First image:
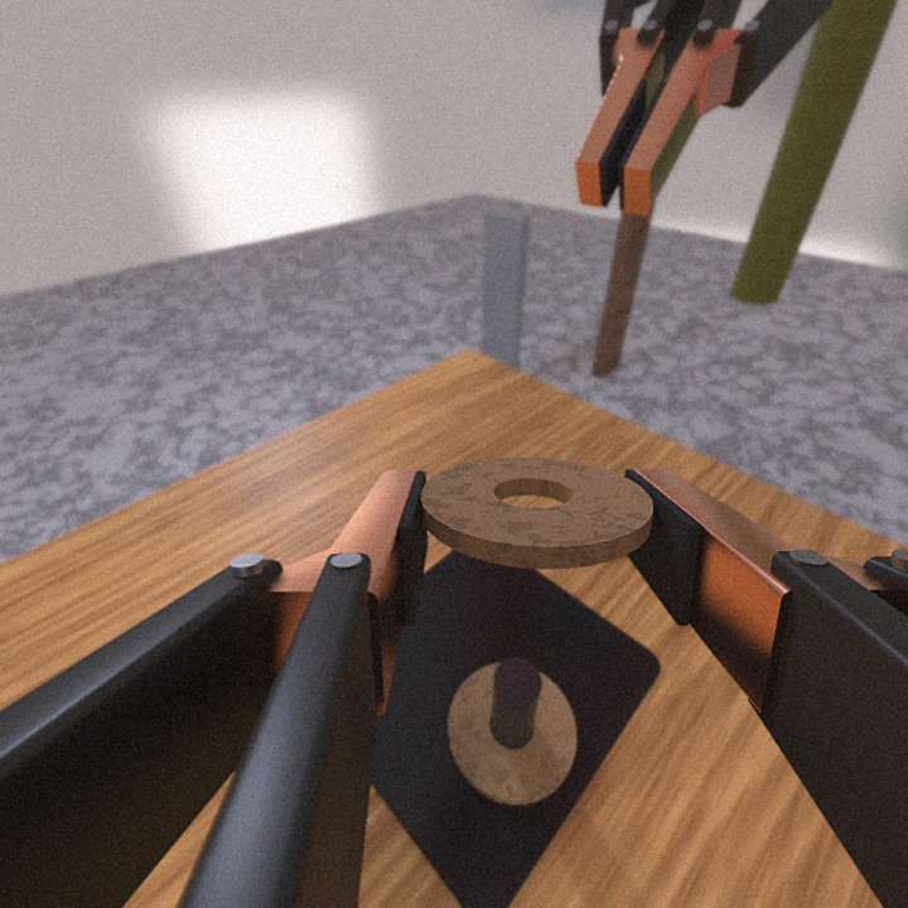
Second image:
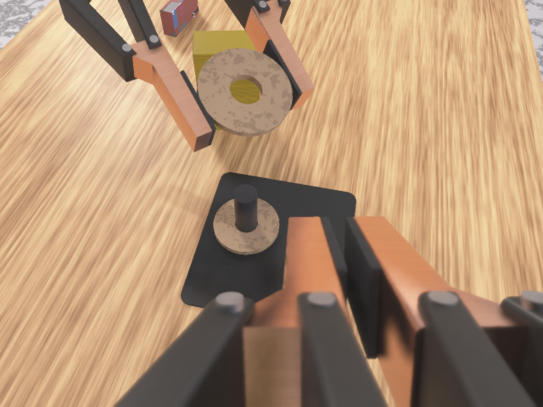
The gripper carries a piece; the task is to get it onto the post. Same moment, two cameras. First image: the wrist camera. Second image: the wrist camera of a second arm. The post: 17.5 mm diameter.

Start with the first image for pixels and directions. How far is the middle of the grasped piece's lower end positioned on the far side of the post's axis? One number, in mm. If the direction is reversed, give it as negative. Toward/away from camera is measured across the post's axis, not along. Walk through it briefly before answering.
The first image: bottom at (531, 510), post at (517, 680)
The second image: bottom at (244, 93), post at (245, 193)
Let g be the gap along the axis, d the offset away from the first image's camera, and s the offset to the right in the first image
s ≈ -2.2 mm
In the first image it looks 37.2 mm out along the axis: 0.43 g + 0.9 d + 0.01 s = 37.2
In the second image it looks 56.1 mm out along the axis: 0.6 g - 0.76 d - 0.23 s = 56.1
Solving: g = 90.4 mm, d = -1.8 mm
=> -1.8
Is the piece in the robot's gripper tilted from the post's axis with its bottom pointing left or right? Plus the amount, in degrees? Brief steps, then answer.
Bottom at (531, 510)
10 mm back along its center line: (533, 471)
If it were straight, that would be at (535, 479)
The difference has a component of 3.4 px left
At about 4.4 px/mm, that's 3.4 / 4.4 = 0.8 mm
Its upper end leans asin(0.8 / 10) = 5° that way, so its bottom points right
=> Right, 5°
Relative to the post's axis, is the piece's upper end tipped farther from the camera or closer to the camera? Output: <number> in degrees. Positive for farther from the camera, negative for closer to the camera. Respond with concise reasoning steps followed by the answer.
If it were straight, the piece would be seen about 44° from end-on
It's seen about 66° from end-on
Its upper end leans 66 - 44 = 22° farther from the camera, so its bottom points closer to the camera
=> 22
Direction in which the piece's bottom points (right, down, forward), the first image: [0.02, 0.95, 0.30]
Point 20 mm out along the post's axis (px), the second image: (244, 176)
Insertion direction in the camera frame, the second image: [-0.03, 0.58, 0.81]
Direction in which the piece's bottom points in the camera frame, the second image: [-0.23, 0.29, 0.93]
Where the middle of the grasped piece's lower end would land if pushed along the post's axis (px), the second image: (247, 190)
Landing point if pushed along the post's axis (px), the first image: (511, 683)
